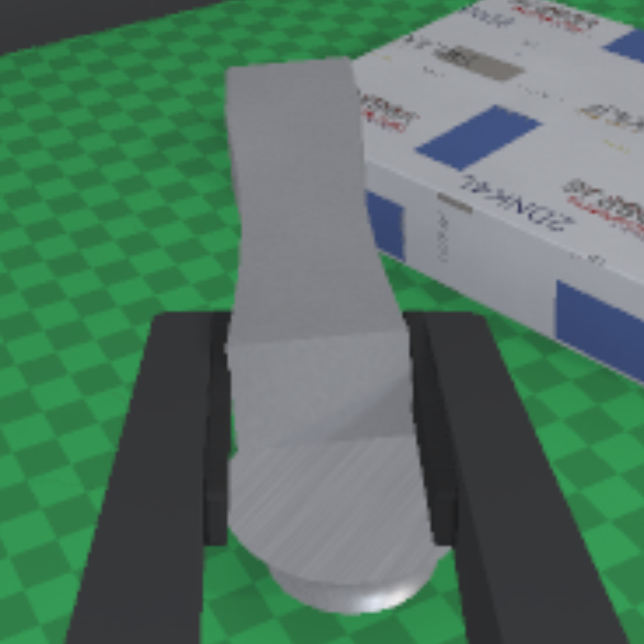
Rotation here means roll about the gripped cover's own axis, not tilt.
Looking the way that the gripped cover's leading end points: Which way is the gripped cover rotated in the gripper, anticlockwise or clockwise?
Anticlockwise

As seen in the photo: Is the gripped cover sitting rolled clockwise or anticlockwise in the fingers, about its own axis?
Anticlockwise

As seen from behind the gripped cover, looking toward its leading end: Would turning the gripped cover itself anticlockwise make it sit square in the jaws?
No
